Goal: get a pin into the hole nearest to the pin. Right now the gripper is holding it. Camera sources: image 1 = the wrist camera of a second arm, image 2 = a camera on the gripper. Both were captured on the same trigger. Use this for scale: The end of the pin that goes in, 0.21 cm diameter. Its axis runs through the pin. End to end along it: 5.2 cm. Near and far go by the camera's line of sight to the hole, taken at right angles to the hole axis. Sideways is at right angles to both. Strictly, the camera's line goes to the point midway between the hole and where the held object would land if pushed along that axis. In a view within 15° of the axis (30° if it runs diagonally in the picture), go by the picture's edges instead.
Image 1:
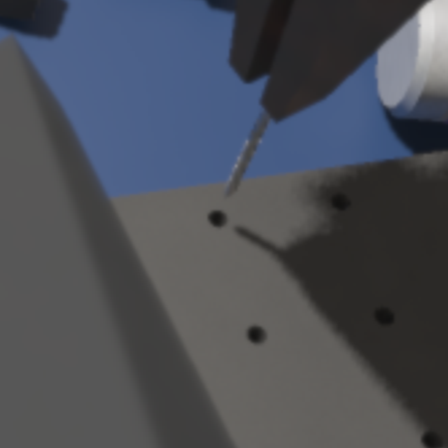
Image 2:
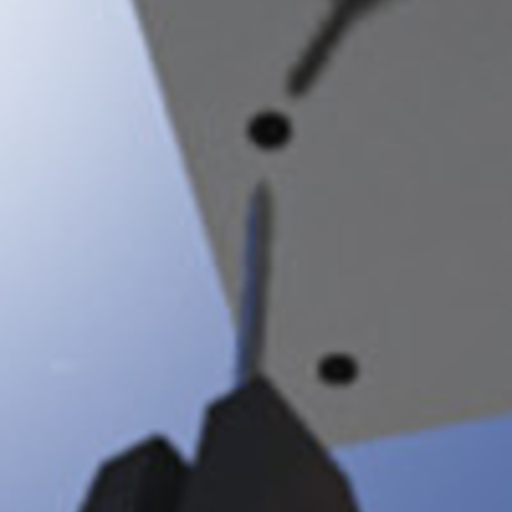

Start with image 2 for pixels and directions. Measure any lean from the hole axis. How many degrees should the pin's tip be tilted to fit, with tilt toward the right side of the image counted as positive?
-2°
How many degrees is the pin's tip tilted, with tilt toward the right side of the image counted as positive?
2°
